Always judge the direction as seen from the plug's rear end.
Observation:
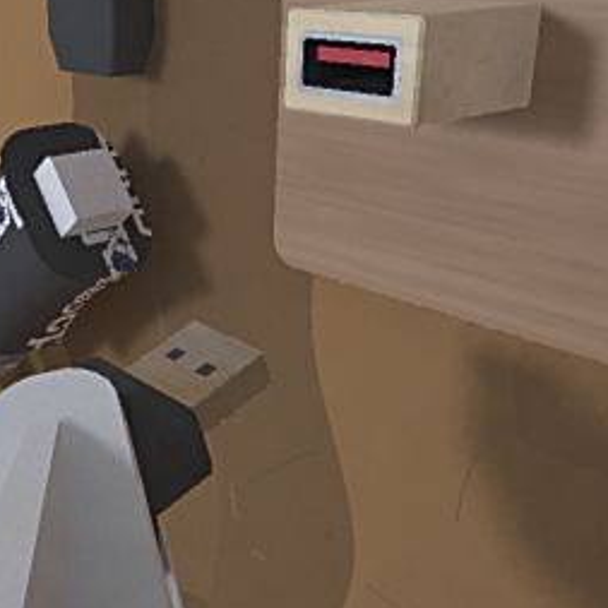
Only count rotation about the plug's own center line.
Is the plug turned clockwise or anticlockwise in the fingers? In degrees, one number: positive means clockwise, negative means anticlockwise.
-3
